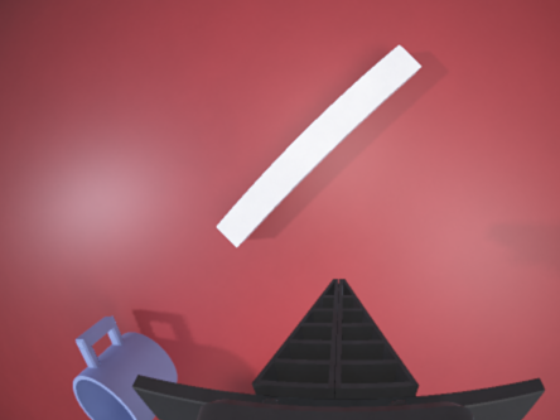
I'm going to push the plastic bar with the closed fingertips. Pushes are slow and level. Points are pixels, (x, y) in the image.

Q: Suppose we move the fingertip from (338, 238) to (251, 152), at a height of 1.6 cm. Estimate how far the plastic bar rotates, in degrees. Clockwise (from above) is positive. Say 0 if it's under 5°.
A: 26
